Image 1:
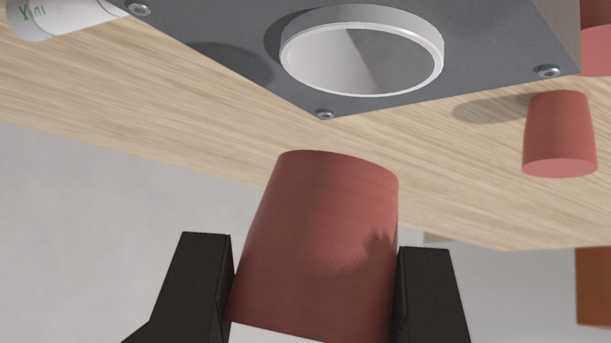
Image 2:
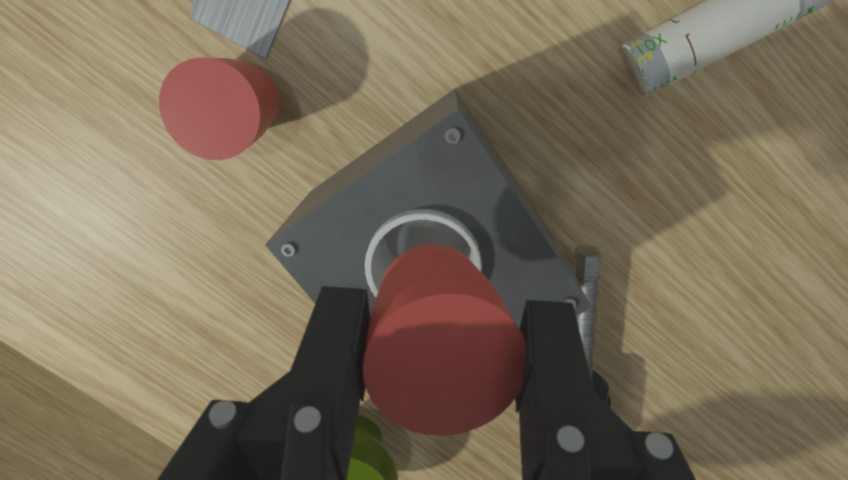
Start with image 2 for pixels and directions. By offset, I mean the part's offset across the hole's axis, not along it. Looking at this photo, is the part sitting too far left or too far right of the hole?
It's sitting too far right.
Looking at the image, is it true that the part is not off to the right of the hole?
No
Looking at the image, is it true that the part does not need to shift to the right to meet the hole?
Yes
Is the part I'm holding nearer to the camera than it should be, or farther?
It's nearer than it should be.
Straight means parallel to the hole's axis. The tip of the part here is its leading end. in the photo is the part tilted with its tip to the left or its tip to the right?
left
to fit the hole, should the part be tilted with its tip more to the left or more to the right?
right
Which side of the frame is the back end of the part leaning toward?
Right
